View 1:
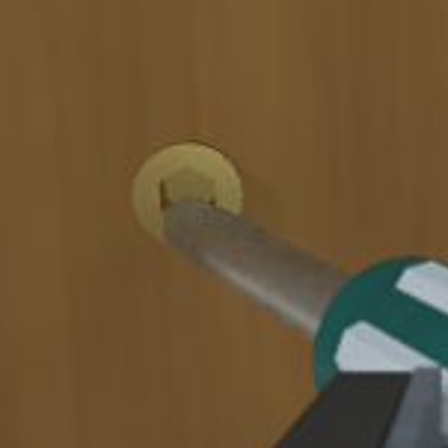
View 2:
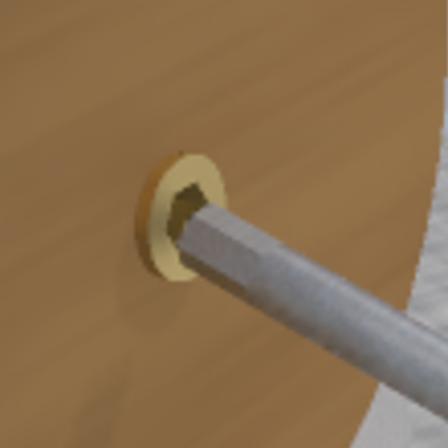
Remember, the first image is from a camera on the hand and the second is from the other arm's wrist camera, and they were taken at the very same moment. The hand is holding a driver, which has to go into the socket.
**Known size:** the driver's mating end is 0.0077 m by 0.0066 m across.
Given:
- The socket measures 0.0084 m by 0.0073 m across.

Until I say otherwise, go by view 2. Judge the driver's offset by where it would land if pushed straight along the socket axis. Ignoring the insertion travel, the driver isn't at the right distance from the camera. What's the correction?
Move it farther from the camera.

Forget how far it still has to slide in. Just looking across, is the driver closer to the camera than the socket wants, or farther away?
closer

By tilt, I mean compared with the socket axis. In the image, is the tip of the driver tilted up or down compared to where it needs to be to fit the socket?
up

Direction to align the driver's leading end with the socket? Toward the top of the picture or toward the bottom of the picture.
up

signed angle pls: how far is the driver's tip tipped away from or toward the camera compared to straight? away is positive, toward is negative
-10°

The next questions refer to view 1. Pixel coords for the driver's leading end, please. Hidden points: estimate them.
(187, 222)

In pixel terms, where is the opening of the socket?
(188, 195)

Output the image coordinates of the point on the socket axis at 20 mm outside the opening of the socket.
(177, 230)

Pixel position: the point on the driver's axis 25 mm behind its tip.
(251, 260)

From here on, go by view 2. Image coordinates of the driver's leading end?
(193, 231)

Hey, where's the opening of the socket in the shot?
(188, 218)

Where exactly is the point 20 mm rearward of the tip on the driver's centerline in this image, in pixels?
(342, 318)

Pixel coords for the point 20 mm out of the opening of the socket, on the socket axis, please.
(339, 248)

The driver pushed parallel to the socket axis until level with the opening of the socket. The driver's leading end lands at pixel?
(171, 227)

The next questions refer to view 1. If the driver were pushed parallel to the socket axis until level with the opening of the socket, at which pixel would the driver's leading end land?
(188, 217)
